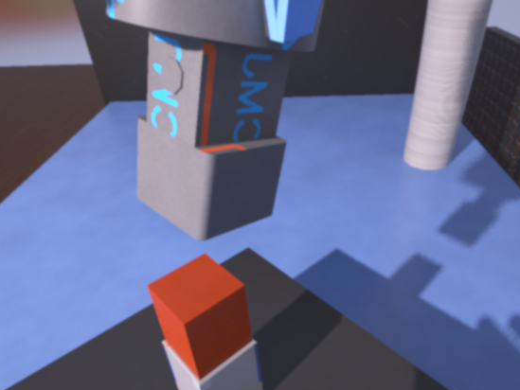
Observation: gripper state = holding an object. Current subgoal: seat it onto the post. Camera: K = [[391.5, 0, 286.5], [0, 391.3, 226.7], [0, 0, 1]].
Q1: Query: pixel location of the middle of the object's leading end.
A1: (206, 206)

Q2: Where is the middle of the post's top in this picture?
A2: (195, 285)

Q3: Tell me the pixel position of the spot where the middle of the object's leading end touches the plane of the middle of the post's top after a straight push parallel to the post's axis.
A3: (220, 279)

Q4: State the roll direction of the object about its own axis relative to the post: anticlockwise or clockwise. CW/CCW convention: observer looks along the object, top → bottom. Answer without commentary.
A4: Anticlockwise

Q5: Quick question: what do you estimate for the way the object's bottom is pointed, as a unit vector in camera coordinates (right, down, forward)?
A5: [-0.19, 0.86, 0.47]

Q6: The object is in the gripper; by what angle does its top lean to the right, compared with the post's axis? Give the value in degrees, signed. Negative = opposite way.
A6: 15

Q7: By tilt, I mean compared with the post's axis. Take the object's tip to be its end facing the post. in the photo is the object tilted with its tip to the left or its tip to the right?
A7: left

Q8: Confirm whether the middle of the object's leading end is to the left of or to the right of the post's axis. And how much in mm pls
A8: Right, 8 mm

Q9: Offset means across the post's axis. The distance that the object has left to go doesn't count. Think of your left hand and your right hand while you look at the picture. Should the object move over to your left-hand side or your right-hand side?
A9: It should move over to the left-hand side.

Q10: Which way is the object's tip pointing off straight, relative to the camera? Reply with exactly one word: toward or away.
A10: toward

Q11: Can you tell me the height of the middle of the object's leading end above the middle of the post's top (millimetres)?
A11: 28 mm

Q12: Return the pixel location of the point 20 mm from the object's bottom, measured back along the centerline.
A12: (214, 137)

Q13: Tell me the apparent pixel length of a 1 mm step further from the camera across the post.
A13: 2.2
